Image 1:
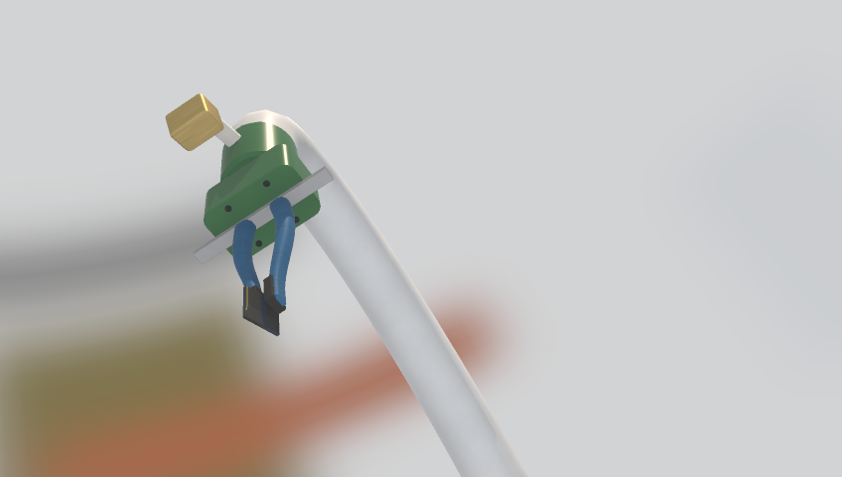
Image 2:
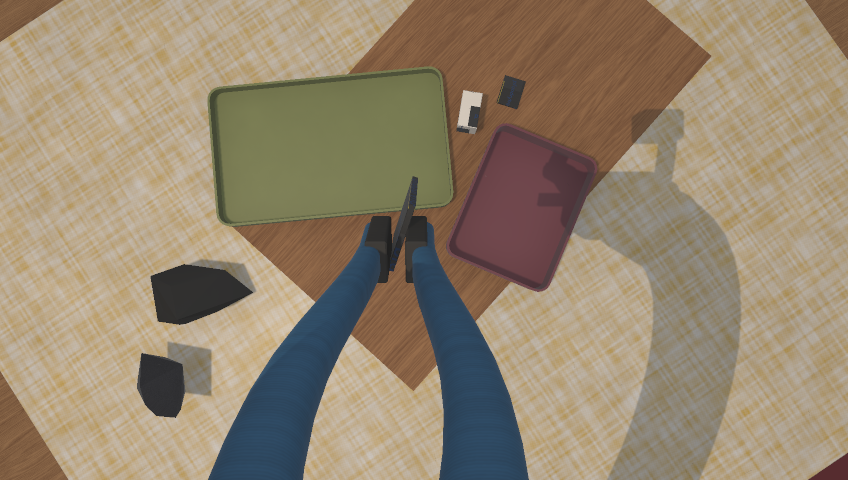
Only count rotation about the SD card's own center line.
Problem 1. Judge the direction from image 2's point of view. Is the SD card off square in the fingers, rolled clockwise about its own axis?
yes
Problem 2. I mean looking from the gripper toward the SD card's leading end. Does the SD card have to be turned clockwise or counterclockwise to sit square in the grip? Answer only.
counterclockwise
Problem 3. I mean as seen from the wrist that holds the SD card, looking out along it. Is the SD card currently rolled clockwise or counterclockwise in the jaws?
clockwise
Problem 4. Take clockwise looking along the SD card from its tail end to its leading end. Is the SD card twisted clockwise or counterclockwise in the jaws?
clockwise
